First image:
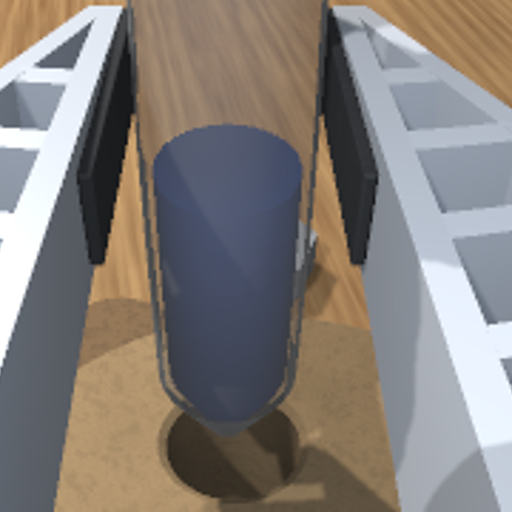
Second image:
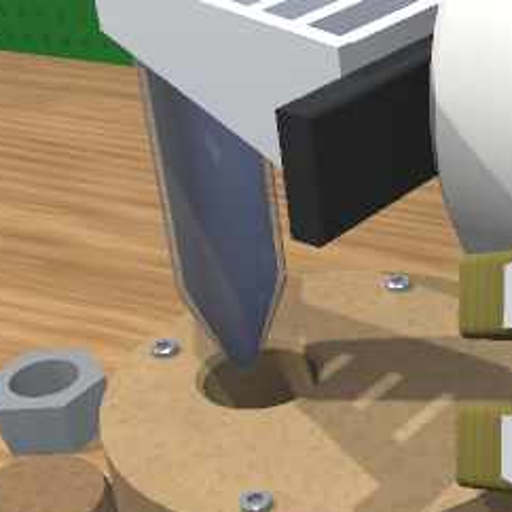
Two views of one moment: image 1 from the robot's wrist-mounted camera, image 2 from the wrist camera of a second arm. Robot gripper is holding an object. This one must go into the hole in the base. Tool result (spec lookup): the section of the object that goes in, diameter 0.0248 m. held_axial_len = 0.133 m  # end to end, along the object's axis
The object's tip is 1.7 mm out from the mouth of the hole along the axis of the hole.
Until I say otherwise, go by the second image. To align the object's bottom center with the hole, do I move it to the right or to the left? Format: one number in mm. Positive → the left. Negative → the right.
-3
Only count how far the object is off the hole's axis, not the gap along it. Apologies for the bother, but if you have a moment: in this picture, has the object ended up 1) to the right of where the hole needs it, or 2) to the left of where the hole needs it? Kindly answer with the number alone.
2
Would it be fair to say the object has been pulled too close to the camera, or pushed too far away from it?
pushed
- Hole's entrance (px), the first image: [233, 442]
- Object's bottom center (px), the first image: [227, 424]
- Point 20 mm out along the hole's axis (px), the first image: [233, 394]
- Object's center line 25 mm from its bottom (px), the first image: [227, 360]
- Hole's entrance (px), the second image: [260, 372]
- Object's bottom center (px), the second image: [244, 364]
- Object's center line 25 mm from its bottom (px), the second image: [230, 270]
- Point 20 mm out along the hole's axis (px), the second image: [249, 298]
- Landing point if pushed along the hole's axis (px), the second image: [245, 370]
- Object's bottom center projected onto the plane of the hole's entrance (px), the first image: [227, 428]
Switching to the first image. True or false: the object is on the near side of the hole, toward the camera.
False
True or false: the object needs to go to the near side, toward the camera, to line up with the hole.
True
